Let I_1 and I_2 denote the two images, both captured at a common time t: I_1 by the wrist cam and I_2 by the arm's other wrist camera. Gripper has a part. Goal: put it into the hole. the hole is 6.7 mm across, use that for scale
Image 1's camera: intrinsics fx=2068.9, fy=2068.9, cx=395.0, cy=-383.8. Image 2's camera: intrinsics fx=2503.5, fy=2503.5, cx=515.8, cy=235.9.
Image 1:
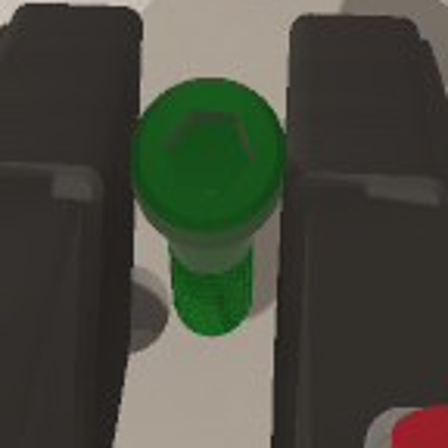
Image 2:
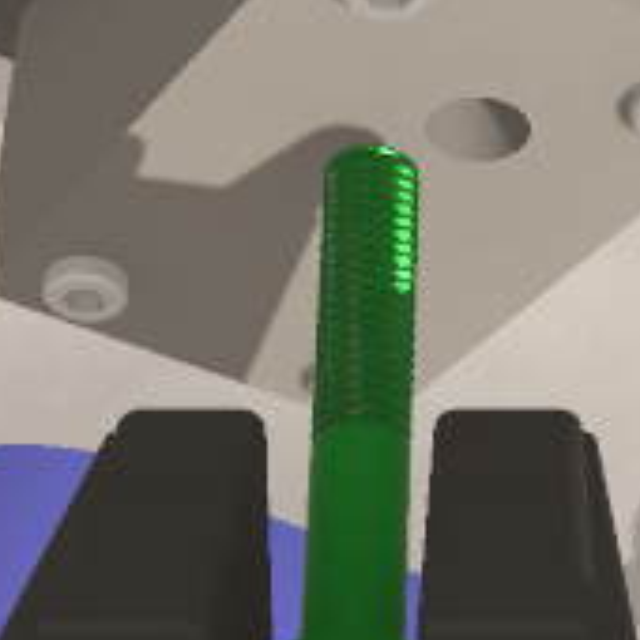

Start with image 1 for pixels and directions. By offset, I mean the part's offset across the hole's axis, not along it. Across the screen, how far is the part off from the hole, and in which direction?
6.6 mm to the right
